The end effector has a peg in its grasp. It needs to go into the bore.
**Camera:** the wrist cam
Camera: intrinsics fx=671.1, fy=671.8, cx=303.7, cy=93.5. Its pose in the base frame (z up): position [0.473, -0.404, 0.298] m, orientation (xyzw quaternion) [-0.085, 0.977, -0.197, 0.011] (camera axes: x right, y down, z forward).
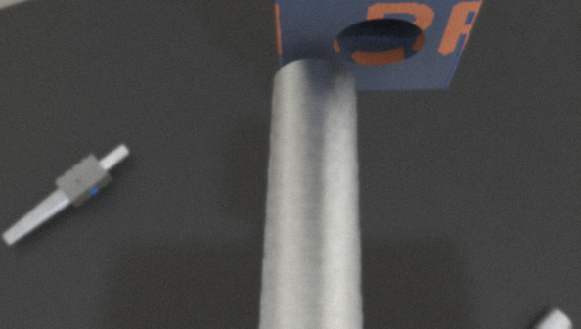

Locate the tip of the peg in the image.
(314, 83)
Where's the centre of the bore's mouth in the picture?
(379, 43)
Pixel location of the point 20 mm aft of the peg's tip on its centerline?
(312, 224)
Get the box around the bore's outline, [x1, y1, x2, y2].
[334, 18, 425, 65]
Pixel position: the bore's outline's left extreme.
(333, 45)
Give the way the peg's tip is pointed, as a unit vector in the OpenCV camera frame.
[0.02, -0.81, 0.58]
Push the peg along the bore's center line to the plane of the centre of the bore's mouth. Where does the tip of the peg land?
(313, 63)
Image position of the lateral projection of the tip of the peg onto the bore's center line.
(381, 64)
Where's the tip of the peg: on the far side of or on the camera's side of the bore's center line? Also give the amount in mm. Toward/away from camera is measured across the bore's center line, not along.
4.2 mm to the far side
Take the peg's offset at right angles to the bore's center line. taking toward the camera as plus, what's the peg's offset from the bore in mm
-4.2 mm
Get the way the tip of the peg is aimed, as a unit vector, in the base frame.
[0.14, -0.96, -0.22]
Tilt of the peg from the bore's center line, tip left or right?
right
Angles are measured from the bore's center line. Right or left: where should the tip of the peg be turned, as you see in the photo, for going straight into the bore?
left
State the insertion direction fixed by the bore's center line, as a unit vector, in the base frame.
[0.19, -0.98, -0.07]
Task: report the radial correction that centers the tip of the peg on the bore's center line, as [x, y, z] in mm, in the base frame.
[-8.0, -1.9, 5.0]
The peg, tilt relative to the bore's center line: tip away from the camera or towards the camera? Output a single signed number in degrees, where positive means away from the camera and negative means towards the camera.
9
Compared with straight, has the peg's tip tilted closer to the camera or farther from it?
Farther from the camera.
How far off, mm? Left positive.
8.7 mm
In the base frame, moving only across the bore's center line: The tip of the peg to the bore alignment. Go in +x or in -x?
-x
